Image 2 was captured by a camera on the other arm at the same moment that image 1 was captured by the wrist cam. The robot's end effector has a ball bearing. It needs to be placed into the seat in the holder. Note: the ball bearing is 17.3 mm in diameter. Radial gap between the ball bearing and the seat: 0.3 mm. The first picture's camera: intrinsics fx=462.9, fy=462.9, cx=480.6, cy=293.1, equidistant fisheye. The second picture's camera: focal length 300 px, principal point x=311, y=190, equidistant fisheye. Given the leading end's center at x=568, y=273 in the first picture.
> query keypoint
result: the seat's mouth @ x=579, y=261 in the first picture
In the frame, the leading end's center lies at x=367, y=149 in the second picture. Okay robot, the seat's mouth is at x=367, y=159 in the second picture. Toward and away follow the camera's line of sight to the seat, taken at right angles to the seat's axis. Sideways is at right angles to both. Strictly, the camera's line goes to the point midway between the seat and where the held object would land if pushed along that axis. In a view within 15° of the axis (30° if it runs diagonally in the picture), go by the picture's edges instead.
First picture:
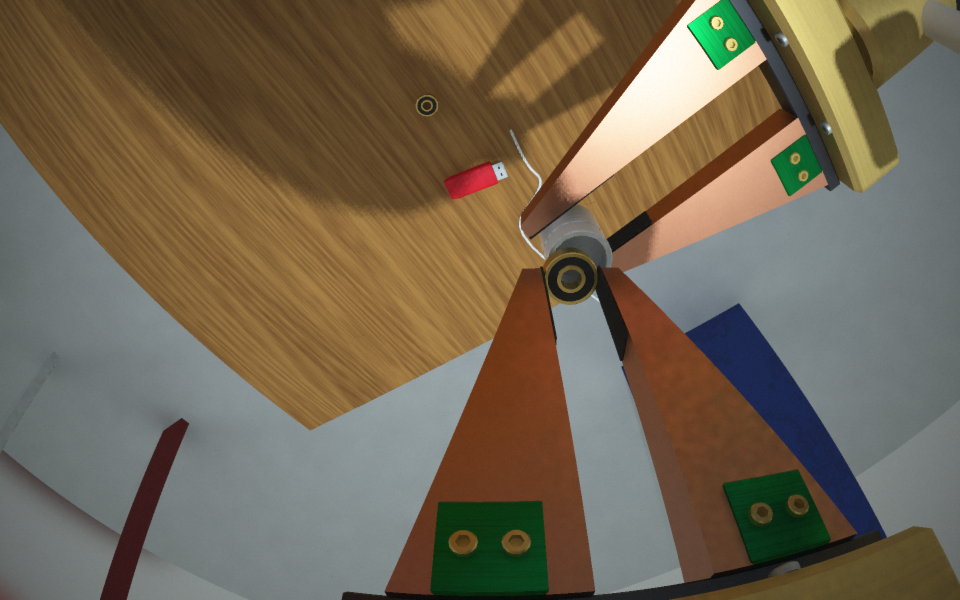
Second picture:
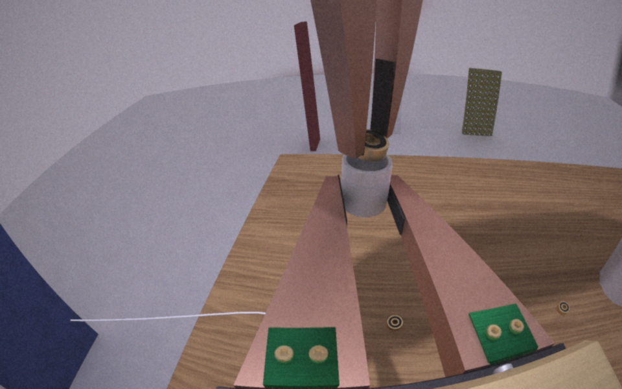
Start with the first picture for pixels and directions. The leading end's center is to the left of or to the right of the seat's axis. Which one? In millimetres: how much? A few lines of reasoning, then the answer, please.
Leading end at x=568, y=273, seat at x=579, y=261
Gap along the axis ≈ 2.3 mm
Pushed straight in, it lands at x=567, y=269
Its miss has a component of 14.4 px to the left
Scale that way ≈ 3.08 px/mm
Offset = 14.4 / 3.08 = 4.7 mm
Answer: Left, 4.7 mm

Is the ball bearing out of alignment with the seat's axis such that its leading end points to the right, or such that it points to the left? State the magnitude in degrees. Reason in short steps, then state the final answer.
Leading end at x=568, y=273
10 mm back along its center line: x=573, y=284
If it were straight, that would be at x=573, y=289
The difference has a component of 1.6 px to the right
At about 3.31 px/mm, that's 1.6 / 3.31 = 0.5 mm
Its tail end leans asin(0.5 / 10) = 3° that way, so its leading end points to the left
Answer: Left, 3°

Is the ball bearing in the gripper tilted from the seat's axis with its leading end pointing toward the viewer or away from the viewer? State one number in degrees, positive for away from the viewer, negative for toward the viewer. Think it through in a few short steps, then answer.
If it were straight, the ball bearing would be seen about 31° from end-on
It's seen about 22° from end-on
Its tail end leans 31 - 22 = 9° toward the viewer, so its leading end points away from the viewer
Answer: 9

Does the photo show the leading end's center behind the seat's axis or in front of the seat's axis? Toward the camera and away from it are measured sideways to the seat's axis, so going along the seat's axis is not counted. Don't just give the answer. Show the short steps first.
The first picture: leading end at x=568, y=273, seat at x=579, y=261
The second picture: leading end at x=367, y=149, seat at x=367, y=159
Let g be the gap along the axis, d the offset away from the first picture's camera, and s the offset to the right in the first picture
s ≈ -4.7 mm
In the first picture it looks 2.3 mm out along the axis: 0.51 g + 0.86 d + 0.03 s = 2.3
In the second picture it looks 4.4 mm out along the axis: 0.87 g + 0.08 d - 0.49 s = 4.4
Solving: g = 2.3 mm, d = 1.5 mm
Answer: Behind
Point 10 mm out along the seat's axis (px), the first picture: x=585, y=277
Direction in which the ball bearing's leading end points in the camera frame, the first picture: [0.03, -0.38, 0.92]
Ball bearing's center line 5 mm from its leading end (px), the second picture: x=369, y=140
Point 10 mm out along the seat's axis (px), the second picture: x=369, y=138
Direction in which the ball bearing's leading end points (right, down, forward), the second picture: [-0.12, 0.74, 0.66]
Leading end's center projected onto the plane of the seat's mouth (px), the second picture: x=366, y=154

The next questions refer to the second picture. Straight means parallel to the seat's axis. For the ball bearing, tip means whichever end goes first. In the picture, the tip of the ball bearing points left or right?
left

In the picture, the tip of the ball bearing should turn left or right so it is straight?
right
